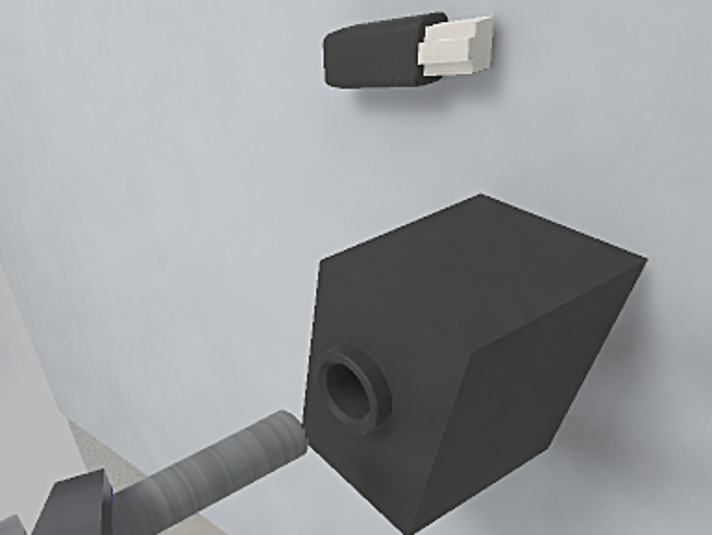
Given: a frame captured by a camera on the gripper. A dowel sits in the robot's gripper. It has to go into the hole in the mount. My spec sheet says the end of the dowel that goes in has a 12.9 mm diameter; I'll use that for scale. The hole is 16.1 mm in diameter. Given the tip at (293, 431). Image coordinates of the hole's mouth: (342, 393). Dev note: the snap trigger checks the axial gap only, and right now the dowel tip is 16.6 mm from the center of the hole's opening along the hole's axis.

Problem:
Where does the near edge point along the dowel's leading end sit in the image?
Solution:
(303, 426)
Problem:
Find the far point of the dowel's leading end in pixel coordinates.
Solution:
(284, 436)
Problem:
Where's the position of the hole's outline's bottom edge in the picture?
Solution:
(358, 420)
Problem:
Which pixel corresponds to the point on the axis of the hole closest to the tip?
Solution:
(292, 419)
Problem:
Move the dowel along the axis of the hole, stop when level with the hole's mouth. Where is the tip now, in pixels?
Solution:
(342, 405)
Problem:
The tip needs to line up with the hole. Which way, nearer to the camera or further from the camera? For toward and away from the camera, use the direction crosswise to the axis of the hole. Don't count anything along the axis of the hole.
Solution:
nearer
